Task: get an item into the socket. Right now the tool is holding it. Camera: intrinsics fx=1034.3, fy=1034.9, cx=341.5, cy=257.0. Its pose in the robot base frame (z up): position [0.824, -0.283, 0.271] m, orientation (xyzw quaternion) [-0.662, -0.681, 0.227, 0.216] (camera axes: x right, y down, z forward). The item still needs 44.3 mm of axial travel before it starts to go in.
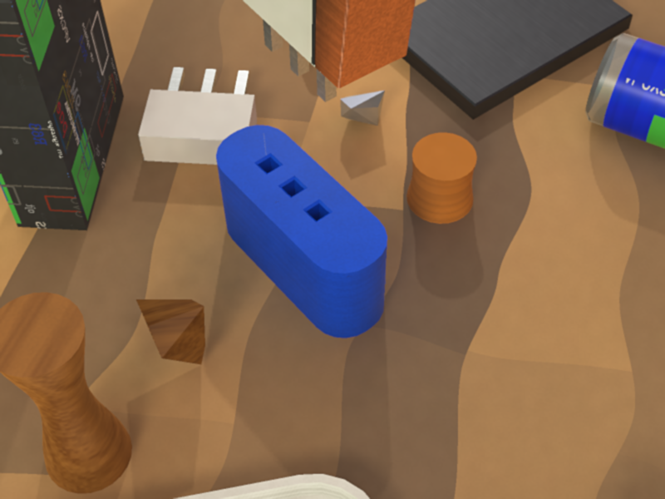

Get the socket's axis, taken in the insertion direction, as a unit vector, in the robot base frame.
[0.00, 0.00, -1.00]

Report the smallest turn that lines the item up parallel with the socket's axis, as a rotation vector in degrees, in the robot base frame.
[0, 0, 0]

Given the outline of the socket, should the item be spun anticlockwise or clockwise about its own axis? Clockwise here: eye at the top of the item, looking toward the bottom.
anticlockwise

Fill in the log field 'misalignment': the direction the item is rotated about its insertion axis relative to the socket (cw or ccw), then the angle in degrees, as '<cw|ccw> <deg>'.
cw 2
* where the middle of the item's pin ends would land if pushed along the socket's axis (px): (305, 178)

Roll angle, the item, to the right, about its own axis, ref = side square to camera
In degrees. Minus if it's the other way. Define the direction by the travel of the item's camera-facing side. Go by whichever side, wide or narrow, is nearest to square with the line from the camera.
34
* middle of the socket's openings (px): (292, 186)
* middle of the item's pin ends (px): (299, 70)
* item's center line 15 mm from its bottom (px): (297, 26)

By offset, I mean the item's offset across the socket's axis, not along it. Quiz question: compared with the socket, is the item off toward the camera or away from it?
Away from it

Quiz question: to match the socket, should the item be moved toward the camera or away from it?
Toward it
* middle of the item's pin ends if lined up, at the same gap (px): (285, 78)
